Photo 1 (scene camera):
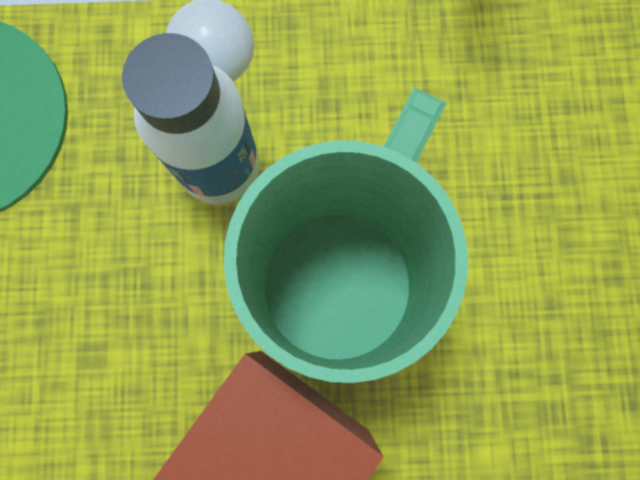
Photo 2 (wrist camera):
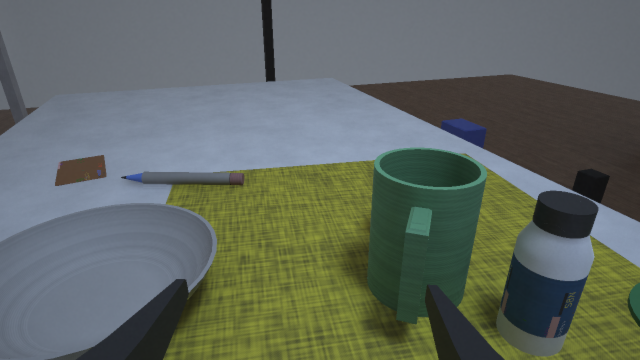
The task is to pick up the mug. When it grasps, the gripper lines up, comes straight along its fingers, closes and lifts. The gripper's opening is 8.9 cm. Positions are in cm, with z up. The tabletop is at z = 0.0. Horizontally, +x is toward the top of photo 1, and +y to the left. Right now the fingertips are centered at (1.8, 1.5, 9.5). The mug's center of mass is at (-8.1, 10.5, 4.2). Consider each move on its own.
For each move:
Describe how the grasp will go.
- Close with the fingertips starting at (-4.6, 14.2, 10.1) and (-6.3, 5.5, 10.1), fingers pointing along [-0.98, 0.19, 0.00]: The fingers miss it, and close on air.
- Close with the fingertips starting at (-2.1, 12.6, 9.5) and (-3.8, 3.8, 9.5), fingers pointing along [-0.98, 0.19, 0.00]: The fingers miss it, and close on air.
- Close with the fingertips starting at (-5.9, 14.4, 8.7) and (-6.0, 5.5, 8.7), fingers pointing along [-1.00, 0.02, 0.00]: A finger hits the bottle on the way in.
